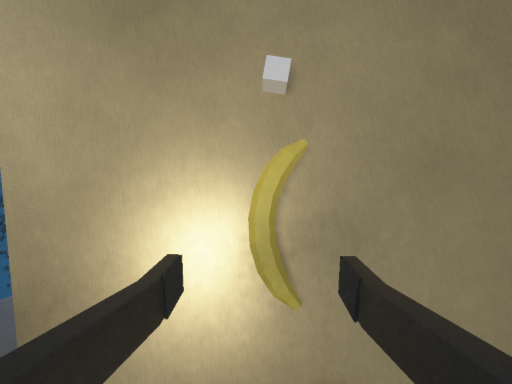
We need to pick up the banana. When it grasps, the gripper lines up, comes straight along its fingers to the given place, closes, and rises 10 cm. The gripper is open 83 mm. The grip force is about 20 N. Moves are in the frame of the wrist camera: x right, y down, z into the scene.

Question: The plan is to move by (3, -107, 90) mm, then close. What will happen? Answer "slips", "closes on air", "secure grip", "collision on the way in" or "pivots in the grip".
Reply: closes on air
